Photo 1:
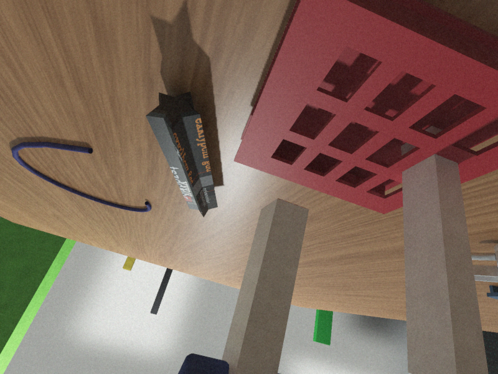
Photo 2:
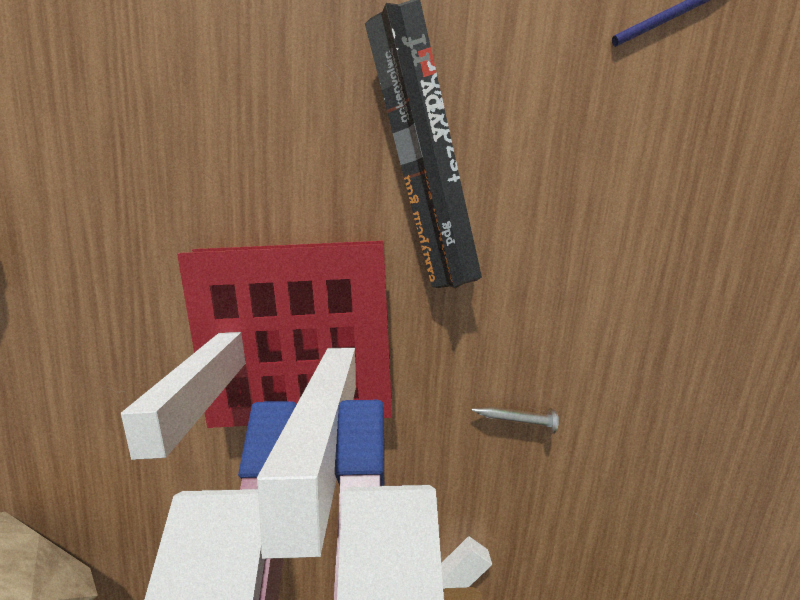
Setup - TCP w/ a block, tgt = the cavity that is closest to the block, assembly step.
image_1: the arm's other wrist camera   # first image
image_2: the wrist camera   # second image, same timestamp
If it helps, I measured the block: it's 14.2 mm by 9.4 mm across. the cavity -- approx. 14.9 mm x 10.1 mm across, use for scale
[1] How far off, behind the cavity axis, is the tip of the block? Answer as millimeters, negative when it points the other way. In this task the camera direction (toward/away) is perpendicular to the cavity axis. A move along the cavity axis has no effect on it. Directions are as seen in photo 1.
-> 1.5
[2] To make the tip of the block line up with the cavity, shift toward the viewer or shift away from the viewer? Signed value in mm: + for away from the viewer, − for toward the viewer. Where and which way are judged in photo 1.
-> -1.5
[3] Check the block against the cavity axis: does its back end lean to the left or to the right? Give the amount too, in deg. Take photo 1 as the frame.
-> 2° left
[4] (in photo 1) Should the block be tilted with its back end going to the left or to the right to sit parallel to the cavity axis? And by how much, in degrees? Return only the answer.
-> 2° right
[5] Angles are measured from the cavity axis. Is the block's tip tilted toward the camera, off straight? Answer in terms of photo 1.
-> Yes.
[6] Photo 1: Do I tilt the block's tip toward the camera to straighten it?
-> No.
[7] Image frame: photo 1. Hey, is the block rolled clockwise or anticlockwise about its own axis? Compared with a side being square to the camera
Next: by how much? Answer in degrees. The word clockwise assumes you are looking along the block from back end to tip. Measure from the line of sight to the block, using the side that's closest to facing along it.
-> 19° clockwise
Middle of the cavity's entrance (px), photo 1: x=311, y=123
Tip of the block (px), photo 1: x=283, y=208
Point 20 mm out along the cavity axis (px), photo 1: x=302, y=172
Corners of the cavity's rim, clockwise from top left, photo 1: x=307, y=103, x=336, y=114, x=314, y=139, x=289, y=130
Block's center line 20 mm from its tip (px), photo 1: x=267, y=278
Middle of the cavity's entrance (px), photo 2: x=343, y=343
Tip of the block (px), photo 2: x=341, y=367
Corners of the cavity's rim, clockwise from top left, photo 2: x=329, y=327, x=353, y=326, x=356, y=359, x=332, y=360
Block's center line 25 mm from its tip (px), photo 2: x=332, y=394
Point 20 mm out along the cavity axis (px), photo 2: x=337, y=361
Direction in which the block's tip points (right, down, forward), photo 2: [-0.03, -0.14, 0.99]
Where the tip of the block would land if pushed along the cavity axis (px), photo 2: x=349, y=337
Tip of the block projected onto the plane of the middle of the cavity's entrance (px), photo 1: x=299, y=124
